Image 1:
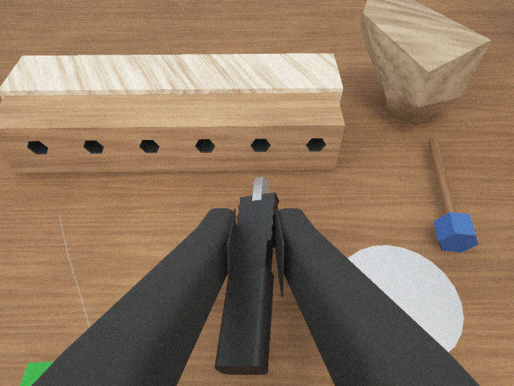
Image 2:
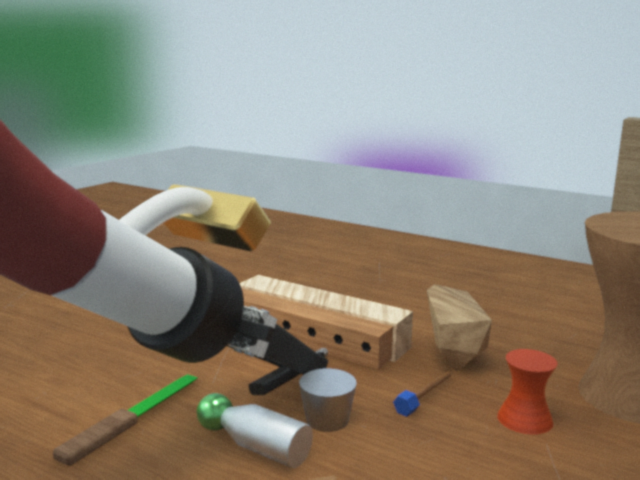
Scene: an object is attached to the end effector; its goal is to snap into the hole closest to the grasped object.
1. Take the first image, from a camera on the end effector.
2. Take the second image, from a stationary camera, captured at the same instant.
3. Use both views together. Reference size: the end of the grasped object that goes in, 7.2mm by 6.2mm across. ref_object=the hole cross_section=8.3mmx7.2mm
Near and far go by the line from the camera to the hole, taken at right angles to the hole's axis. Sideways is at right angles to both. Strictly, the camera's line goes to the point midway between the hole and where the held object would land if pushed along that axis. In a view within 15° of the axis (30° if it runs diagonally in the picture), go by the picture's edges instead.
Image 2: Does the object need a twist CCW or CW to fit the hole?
It needs an 18° twist CW.

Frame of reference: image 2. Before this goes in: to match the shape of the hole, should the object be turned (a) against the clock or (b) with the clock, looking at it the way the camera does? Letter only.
b

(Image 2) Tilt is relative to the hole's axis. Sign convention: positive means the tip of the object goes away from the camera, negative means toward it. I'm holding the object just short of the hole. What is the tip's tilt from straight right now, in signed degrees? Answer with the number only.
-4

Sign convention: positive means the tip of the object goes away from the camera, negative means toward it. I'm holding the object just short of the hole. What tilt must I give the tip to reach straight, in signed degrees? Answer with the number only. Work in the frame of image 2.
4

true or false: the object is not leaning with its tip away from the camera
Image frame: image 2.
true

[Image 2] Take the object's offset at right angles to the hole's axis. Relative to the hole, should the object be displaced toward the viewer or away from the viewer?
Toward the viewer

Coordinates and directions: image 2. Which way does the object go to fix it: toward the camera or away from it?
Toward the camera, 2.0 mm.

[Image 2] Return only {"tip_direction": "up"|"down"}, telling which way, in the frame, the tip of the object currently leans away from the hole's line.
{"tip_direction": "down"}

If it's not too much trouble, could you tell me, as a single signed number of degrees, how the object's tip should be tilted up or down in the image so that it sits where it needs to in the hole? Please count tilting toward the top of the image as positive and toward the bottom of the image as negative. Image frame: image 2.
+4°

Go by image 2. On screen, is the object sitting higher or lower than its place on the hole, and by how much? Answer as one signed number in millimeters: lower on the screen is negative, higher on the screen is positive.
-2.0 mm
